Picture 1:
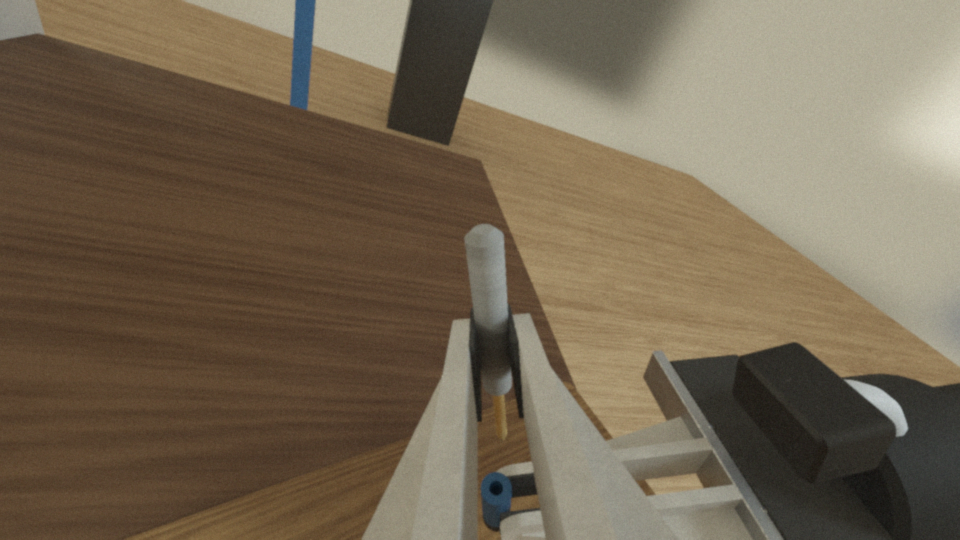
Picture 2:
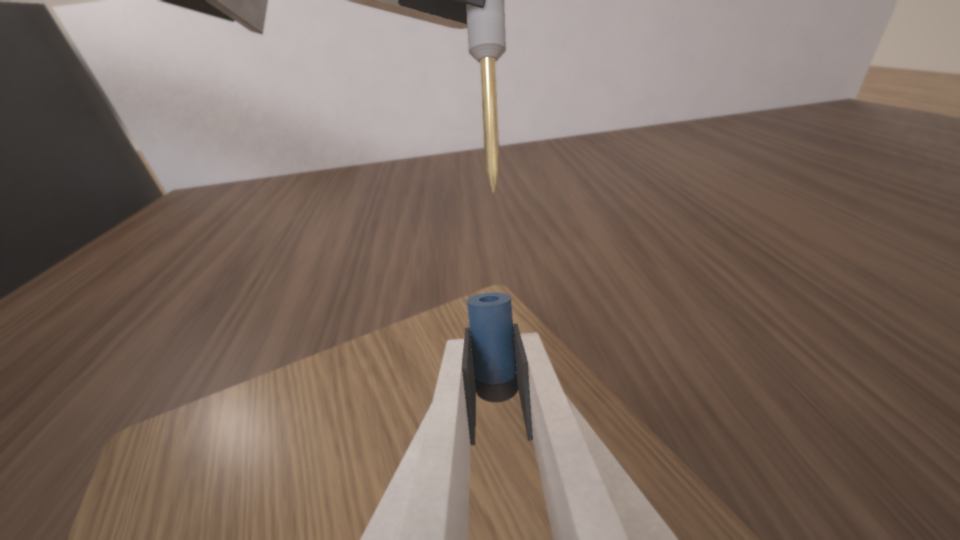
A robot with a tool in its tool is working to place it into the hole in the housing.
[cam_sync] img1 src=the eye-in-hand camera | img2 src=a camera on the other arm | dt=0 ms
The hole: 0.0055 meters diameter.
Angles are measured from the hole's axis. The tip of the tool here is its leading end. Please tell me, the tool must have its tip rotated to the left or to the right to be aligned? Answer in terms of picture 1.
To the left.
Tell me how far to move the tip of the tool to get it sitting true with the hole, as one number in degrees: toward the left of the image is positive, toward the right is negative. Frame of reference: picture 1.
3°
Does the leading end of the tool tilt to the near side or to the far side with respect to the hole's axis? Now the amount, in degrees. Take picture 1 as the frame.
near side, 2 degrees
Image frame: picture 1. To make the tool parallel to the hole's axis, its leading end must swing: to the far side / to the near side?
far side
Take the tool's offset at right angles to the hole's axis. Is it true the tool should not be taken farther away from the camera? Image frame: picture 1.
Yes
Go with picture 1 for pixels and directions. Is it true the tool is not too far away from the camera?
No
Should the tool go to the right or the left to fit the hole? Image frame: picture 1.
It should go to the left.
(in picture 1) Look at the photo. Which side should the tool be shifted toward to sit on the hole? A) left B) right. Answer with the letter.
A
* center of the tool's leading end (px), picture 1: (502, 441)
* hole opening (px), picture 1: (496, 488)
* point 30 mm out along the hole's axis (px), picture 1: (495, 449)
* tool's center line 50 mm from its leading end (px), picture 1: (493, 342)
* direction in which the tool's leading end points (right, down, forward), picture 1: [0.08, 0.81, 0.57]
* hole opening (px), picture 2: (488, 298)
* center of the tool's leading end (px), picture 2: (493, 192)
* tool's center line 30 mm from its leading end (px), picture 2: (487, 61)
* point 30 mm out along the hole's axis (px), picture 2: (478, 186)
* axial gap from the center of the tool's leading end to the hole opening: 28.1 mm
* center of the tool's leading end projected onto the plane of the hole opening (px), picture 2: (502, 301)
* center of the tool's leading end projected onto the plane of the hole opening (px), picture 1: (502, 477)
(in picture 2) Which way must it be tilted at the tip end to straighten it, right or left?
right
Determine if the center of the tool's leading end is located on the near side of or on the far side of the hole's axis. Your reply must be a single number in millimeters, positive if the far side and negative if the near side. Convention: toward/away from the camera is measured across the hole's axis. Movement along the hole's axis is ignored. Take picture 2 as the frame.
-2.8
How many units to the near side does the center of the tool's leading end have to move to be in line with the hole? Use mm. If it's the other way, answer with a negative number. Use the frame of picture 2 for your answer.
-2.8
